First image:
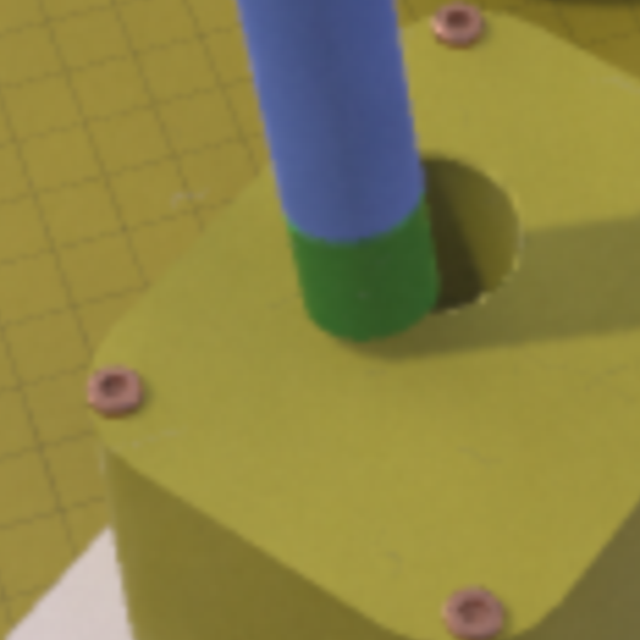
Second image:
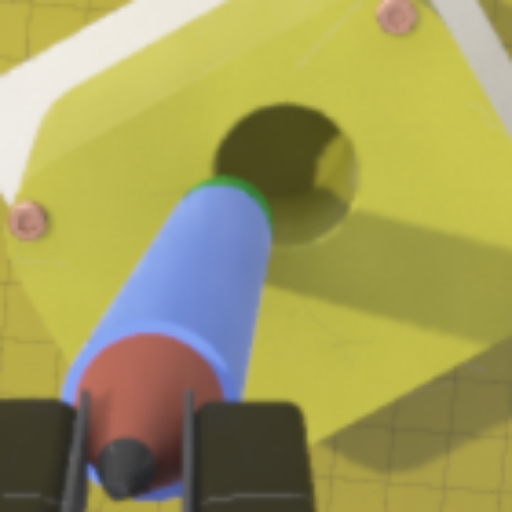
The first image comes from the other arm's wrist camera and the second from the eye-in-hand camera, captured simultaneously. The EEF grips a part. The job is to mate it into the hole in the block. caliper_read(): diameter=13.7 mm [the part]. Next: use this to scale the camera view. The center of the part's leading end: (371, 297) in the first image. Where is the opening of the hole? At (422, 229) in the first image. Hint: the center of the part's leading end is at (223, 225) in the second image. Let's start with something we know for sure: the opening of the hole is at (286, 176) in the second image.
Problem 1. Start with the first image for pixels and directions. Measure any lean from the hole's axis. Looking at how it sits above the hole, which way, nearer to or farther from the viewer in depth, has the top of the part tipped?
Away from the viewer
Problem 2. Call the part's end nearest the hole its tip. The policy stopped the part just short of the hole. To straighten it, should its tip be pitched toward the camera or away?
Its tip should be pitched away from the camera.
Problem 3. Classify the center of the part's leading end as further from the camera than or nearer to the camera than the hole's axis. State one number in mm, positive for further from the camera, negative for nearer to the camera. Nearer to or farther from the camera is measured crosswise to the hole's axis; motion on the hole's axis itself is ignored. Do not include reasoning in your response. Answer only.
-10
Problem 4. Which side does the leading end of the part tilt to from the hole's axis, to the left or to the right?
right
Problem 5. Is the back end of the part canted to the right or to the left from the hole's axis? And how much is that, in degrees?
left, 7.4 deg
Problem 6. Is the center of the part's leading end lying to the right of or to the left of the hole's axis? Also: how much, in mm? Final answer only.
left, 5 mm
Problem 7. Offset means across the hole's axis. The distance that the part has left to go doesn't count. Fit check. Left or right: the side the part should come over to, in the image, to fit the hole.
Right
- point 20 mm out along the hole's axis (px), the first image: (425, 101)
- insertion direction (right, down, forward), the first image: [0.01, 0.53, 0.85]
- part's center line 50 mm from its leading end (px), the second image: (203, 275)
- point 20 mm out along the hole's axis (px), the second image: (292, 218)
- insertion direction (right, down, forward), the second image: [0.00, -0.09, 1.00]
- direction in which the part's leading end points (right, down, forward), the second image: [0.06, 0.09, 0.99]
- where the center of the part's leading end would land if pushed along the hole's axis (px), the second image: (223, 222)
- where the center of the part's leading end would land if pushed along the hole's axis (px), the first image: (371, 305)
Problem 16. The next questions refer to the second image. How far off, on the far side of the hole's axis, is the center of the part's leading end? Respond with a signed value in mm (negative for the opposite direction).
6
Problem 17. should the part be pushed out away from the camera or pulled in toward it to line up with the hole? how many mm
pulled in toward the camera, 6 mm
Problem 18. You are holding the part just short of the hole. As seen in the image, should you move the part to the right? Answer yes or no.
Yes
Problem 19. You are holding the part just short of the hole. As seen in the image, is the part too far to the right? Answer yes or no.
No
